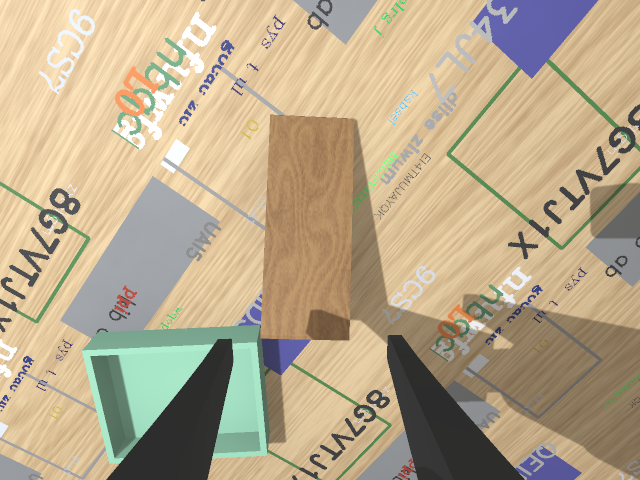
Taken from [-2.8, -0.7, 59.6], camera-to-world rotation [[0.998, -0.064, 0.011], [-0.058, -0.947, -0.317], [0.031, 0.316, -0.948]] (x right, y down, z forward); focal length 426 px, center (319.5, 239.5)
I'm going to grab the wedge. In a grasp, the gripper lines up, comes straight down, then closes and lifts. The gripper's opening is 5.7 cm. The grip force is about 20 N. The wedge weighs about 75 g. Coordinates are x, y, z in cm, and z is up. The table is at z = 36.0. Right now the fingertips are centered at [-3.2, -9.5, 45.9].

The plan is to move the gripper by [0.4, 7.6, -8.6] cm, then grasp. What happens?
The fingers miss it, and close on air.

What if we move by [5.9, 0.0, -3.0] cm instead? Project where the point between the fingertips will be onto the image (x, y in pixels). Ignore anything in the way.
[444, 300]

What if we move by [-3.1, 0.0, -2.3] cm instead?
[237, 322]
